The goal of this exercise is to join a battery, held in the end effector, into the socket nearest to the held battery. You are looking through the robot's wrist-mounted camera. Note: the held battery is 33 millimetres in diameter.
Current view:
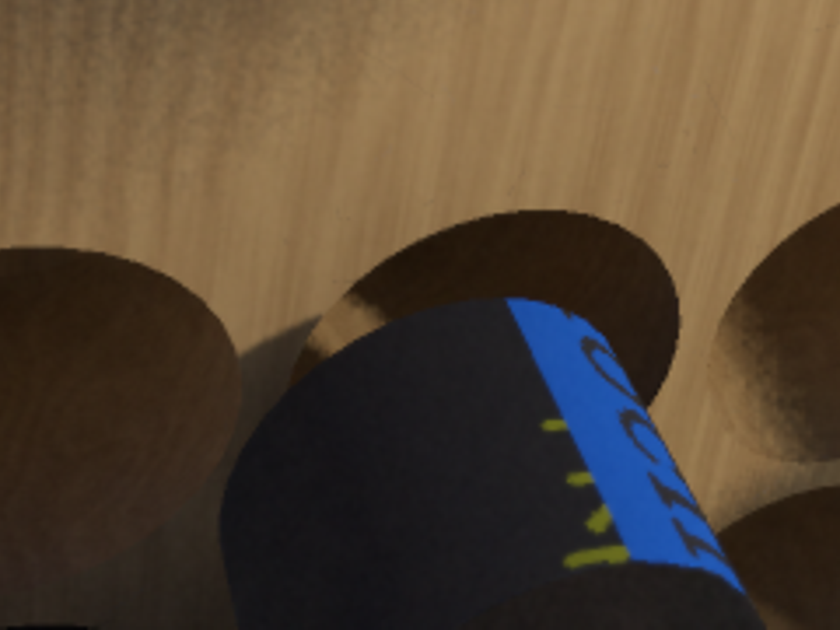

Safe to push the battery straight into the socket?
No. Swing the battery's rear end 4° left, pivoting on its tip. Move the battery 6.4 mm right and 1.5 mm toward the camera. Then push it straight in.
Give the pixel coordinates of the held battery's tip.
[434, 466]
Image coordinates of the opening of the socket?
[492, 372]
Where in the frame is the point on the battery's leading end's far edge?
[475, 596]
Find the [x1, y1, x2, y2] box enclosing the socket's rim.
[284, 209, 679, 523]
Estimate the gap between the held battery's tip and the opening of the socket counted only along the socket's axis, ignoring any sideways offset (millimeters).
5.7
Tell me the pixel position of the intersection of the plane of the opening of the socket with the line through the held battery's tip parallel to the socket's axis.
[420, 414]
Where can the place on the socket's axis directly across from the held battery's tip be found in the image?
[508, 422]
